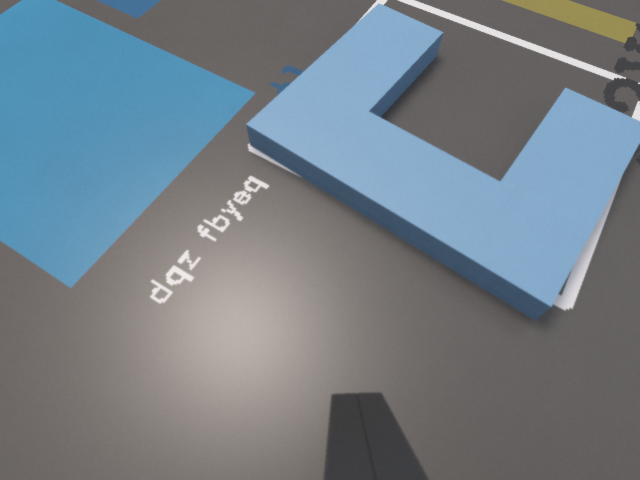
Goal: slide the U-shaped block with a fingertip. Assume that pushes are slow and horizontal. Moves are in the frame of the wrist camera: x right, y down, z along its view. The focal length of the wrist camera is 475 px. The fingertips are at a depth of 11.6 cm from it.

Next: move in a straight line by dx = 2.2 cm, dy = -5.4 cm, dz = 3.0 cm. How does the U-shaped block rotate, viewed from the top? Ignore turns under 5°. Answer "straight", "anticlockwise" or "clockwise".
straight

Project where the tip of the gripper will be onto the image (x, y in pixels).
[419, 192]

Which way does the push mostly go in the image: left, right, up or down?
up

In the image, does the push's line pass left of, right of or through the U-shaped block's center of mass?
Through it
